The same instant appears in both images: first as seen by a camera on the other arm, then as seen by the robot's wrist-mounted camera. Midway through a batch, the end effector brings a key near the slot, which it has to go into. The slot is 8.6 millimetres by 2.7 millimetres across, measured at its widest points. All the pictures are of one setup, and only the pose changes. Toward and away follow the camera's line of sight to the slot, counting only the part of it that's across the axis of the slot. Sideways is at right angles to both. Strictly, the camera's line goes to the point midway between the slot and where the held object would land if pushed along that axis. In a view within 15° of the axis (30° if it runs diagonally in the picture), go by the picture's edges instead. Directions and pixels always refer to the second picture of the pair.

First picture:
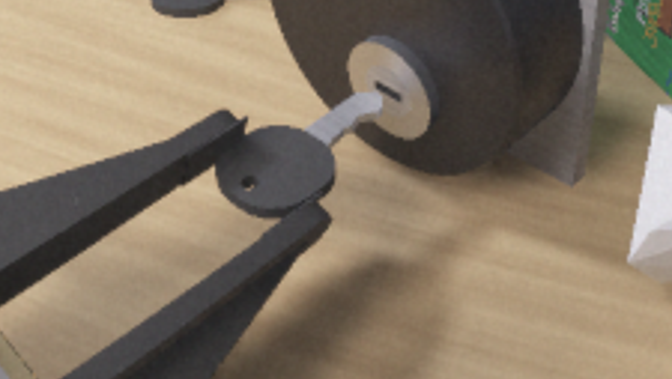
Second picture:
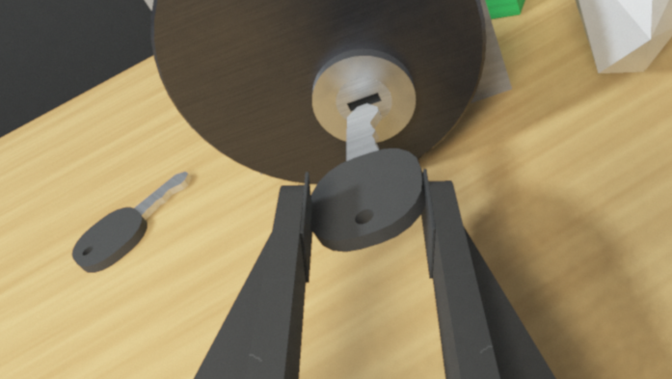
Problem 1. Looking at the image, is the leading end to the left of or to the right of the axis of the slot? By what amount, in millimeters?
0.0 mm
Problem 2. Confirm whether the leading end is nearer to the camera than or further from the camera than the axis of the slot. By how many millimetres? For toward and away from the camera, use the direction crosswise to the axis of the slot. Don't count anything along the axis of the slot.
0.0 mm
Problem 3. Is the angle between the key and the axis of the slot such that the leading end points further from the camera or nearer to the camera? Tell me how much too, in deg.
0.0°
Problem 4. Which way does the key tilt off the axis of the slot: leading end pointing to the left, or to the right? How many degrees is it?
Left, 0.1°
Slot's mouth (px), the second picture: (364, 102)

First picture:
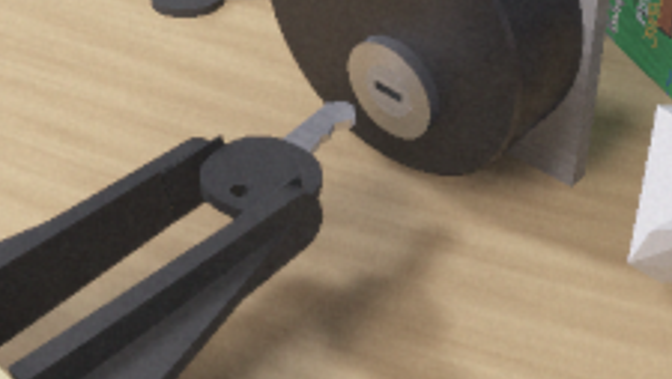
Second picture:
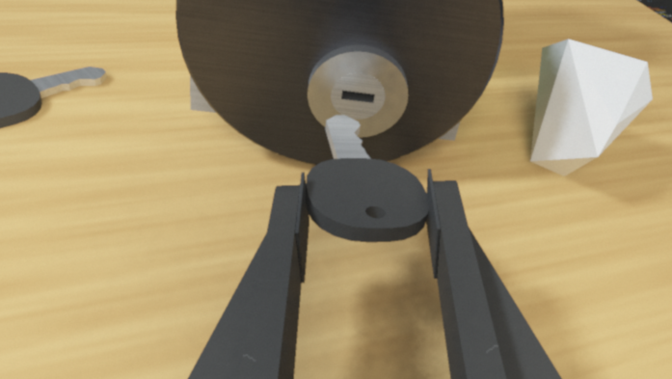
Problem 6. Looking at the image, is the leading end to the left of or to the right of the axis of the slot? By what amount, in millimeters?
Left, 4.5 mm
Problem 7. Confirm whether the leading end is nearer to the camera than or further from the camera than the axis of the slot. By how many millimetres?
Further, 1.1 mm
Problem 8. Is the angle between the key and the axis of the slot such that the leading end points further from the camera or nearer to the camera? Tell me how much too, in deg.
Further, 5.1°
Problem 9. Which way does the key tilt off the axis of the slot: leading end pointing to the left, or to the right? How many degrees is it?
Left, 10.2°
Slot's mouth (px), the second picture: (358, 96)

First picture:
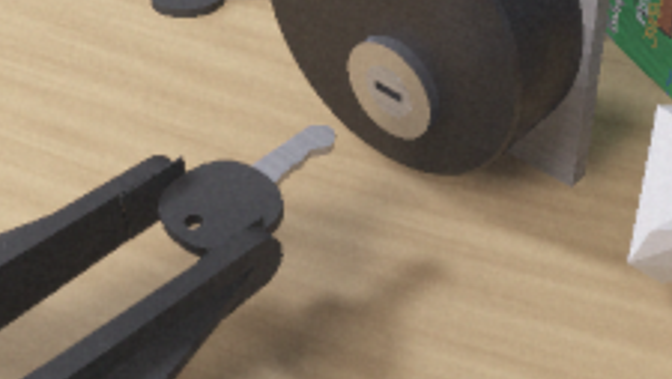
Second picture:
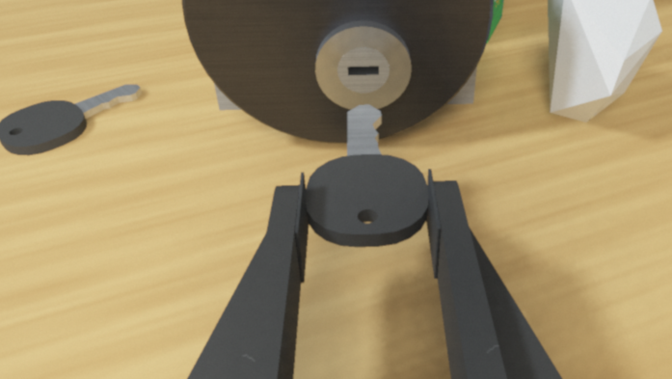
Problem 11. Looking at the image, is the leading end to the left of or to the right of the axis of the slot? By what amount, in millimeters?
0.0 mm
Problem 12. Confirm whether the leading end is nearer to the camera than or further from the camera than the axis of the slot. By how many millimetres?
0.0 mm
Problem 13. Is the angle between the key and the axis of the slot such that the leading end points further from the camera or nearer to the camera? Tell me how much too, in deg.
0.0°
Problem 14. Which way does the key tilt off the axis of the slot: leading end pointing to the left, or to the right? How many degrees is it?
0.0°
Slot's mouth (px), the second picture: (363, 70)

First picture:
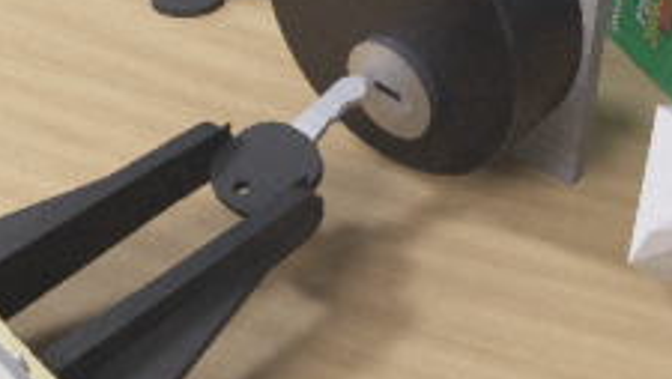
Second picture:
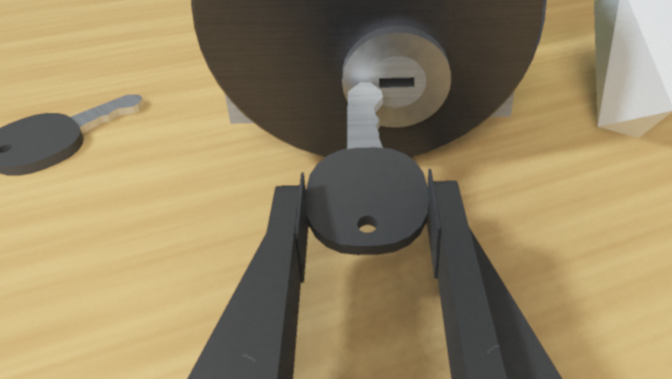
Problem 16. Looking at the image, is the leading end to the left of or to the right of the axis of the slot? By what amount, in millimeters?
Left, 7.7 mm
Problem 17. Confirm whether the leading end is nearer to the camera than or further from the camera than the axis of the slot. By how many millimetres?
Further, 0.2 mm
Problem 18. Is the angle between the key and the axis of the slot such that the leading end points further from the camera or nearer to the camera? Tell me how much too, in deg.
Nearer, 12.5°
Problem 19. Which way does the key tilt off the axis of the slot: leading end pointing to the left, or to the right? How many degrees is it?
Right, 1.3°
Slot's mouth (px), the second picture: (396, 82)

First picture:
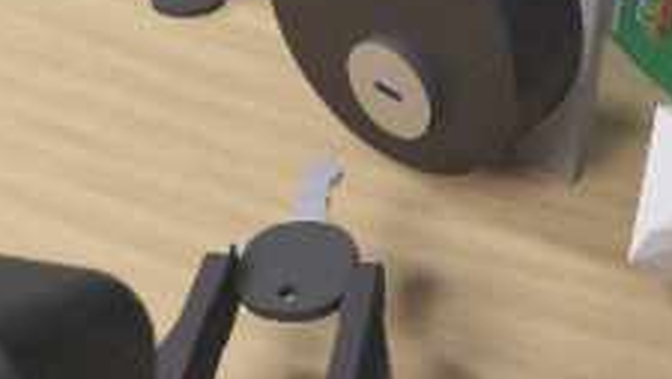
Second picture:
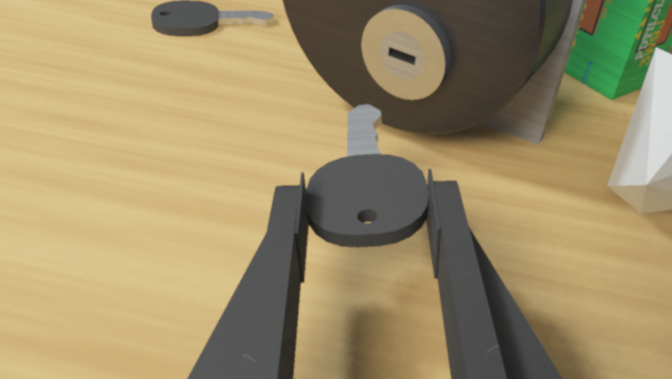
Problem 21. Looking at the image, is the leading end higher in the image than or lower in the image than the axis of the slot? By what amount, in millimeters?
Lower, 5.1 mm
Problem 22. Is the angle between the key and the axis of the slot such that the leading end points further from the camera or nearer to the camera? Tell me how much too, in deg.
Further, 22.7°
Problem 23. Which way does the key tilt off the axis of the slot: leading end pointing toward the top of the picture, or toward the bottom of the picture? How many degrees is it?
Up, 25.3°
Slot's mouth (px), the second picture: (401, 56)
